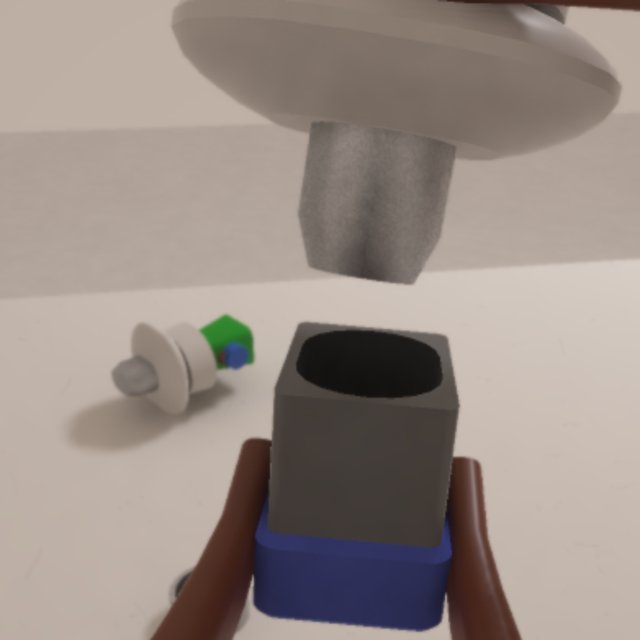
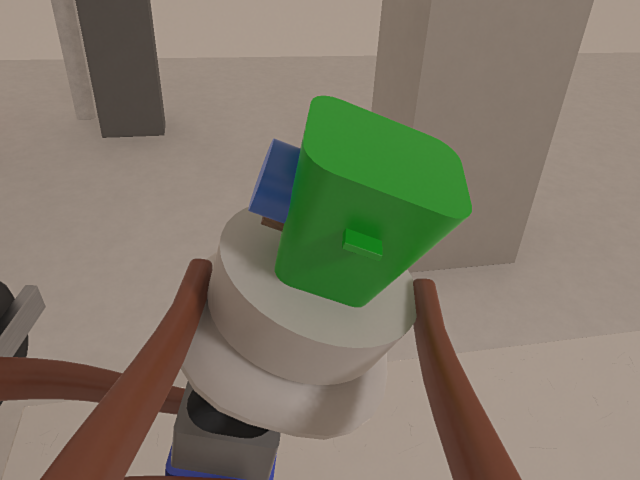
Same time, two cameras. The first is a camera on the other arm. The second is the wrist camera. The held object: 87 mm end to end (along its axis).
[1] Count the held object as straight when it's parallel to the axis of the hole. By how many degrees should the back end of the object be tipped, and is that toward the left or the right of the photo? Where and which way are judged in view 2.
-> 10°, toward the left.
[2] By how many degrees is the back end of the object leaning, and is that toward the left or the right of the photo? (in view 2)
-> 10°, toward the right.
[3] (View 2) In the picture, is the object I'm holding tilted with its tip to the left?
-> Yes
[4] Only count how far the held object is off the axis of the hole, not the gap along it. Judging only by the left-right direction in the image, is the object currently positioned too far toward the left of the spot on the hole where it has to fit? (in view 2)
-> No
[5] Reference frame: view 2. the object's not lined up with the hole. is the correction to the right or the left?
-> to the left
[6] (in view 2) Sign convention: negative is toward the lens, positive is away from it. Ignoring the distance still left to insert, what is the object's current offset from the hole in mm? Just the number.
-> 2
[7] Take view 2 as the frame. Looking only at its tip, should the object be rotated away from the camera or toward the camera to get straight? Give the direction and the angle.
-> Toward the camera, 4°
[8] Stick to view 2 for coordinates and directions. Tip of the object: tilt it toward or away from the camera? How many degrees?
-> Toward, 4°
